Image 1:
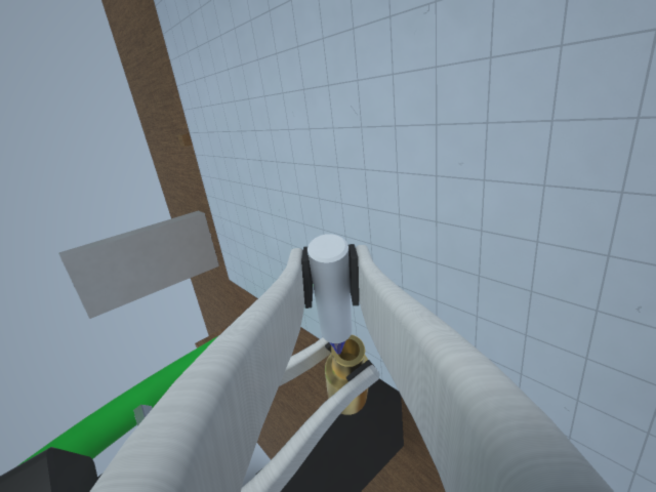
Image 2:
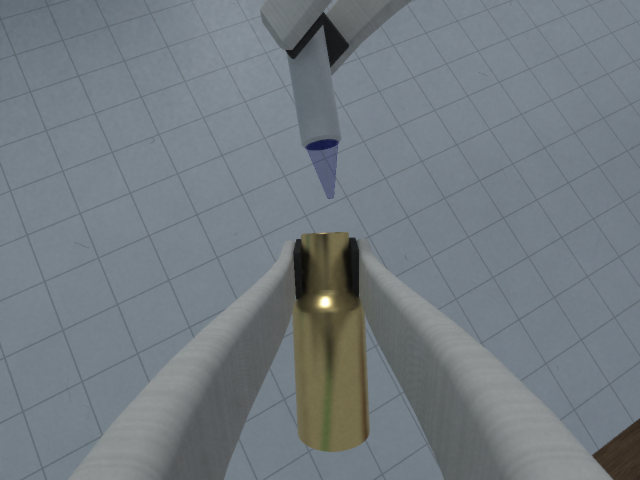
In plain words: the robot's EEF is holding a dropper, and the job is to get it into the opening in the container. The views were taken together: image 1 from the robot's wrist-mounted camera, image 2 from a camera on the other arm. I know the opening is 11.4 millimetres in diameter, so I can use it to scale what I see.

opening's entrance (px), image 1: (348, 349)
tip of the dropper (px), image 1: (338, 352)
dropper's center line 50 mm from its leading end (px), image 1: (331, 282)
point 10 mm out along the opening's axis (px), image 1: (348, 341)
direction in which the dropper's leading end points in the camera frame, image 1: [0.07, 0.72, 0.69]
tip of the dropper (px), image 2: (330, 198)
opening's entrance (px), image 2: (324, 232)
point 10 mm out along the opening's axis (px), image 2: (323, 204)
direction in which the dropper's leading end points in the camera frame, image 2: [0.16, 0.99, -0.02]
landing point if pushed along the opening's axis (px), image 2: (332, 232)
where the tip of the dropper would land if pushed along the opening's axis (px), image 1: (338, 361)
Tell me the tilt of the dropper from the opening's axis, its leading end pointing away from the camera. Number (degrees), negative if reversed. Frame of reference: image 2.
-1.6
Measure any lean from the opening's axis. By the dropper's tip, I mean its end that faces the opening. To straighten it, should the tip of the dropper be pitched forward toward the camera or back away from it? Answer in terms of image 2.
The tip should be pitched back away from the camera.
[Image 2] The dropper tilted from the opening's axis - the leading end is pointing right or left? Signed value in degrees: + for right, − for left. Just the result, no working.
6.7
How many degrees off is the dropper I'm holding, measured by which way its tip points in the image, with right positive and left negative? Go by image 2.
6.7°
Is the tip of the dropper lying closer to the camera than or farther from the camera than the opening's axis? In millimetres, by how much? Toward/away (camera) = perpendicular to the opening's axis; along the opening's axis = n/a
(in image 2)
closer, 7.3 mm
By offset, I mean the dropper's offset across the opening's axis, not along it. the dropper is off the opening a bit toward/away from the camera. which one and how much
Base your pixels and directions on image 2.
toward, 7.3 mm
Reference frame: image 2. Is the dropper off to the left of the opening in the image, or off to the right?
It's off to the right.
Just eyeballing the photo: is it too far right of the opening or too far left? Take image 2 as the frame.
It's too far right.
